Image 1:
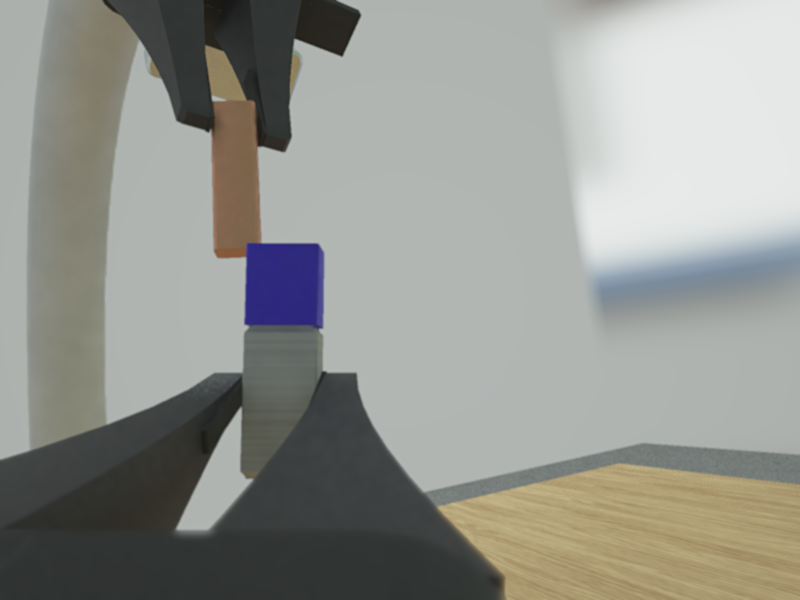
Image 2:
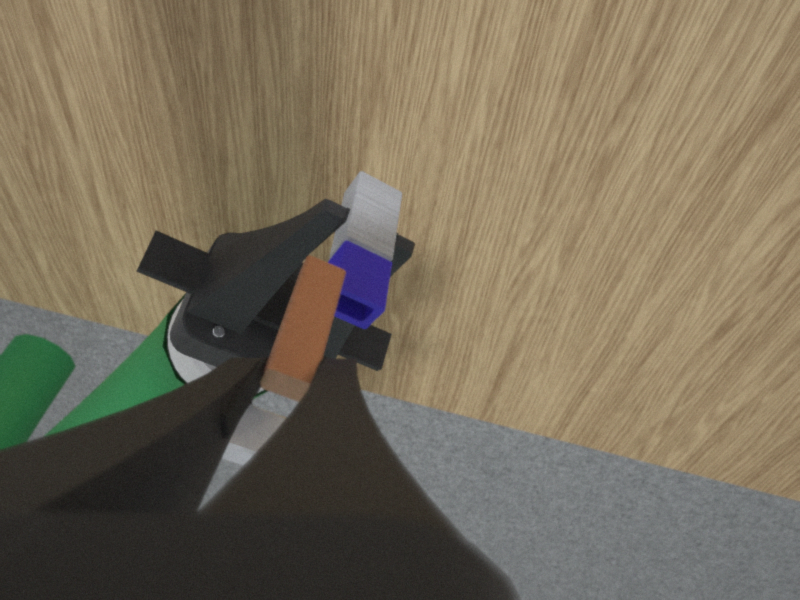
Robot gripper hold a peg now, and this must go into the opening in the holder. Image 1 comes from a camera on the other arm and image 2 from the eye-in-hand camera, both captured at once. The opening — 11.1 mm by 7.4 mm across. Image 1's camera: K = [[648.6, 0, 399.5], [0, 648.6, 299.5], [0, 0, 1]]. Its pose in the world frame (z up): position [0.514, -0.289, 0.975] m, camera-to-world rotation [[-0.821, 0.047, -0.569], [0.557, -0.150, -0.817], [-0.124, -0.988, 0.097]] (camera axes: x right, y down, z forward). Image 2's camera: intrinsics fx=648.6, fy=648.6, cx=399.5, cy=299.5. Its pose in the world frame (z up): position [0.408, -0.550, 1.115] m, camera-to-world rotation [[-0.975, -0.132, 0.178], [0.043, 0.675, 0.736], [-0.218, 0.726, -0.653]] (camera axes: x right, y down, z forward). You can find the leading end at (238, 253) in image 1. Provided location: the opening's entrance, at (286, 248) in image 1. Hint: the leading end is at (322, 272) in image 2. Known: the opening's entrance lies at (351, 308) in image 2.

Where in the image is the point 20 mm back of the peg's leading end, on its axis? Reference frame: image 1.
(236, 175)
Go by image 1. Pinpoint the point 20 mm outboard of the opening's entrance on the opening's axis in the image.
(288, 161)
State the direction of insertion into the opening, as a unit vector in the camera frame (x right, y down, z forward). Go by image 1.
[0.00, 0.99, -0.12]
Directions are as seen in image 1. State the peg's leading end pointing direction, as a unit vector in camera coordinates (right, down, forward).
[0.09, 0.96, -0.25]
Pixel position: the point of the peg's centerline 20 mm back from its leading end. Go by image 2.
(305, 326)
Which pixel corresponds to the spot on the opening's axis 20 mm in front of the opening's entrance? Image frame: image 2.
(339, 370)
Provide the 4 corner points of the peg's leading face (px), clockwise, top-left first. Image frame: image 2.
(307, 254), (347, 270), (337, 289), (298, 273)
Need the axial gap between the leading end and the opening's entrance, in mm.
1.0
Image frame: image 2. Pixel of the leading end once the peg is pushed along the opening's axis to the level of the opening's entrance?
(323, 269)
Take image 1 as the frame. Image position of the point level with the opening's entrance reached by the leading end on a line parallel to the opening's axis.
(238, 257)
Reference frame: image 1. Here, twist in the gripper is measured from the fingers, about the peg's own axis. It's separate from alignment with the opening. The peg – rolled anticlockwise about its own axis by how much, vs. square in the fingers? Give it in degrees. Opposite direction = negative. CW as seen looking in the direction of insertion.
-25.0
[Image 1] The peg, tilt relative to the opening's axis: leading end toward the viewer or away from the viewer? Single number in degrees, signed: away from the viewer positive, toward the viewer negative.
-8.5
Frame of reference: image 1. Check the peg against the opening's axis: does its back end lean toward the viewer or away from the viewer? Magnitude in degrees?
8.5° away
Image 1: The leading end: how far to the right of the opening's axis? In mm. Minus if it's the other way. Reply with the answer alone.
-10.9
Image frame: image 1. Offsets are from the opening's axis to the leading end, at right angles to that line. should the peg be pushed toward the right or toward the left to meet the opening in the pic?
toward the right
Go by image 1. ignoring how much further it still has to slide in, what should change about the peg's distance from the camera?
make it closer
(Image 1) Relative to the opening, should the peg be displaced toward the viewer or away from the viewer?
Toward the viewer
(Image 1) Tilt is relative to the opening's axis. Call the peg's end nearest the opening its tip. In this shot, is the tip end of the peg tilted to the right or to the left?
It's tilted to the right.
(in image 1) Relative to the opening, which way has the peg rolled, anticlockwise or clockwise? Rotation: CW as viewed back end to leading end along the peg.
anticlockwise
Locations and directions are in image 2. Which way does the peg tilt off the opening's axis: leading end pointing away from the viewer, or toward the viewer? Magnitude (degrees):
8.8° away
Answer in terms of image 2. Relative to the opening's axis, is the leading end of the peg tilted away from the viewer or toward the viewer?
away
